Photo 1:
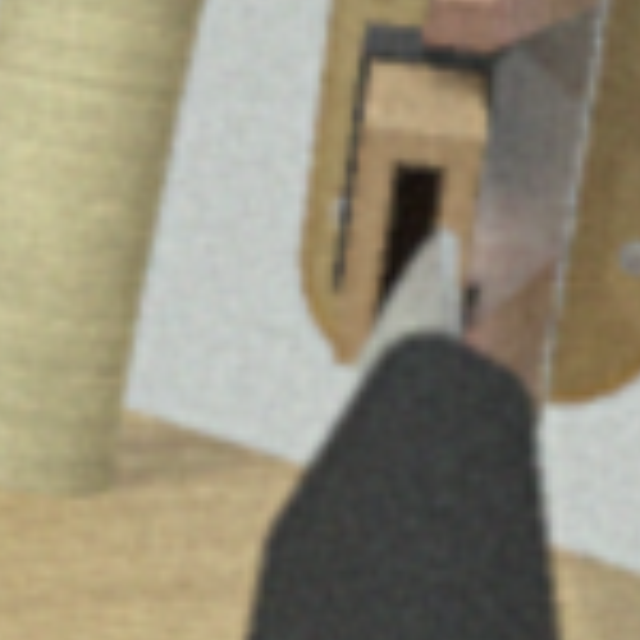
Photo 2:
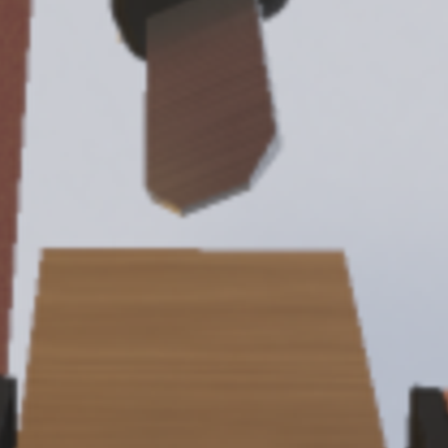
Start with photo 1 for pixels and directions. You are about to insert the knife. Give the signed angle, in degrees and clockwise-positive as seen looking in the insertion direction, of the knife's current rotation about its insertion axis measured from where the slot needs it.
+24°
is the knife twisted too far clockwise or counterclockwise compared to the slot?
clockwise
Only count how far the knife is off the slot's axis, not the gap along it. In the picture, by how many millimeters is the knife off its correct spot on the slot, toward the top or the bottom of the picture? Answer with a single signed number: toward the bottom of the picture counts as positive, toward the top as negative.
-2.8 mm
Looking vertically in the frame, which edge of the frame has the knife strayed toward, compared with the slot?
The top edge
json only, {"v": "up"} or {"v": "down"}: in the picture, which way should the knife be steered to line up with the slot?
{"v": "down"}
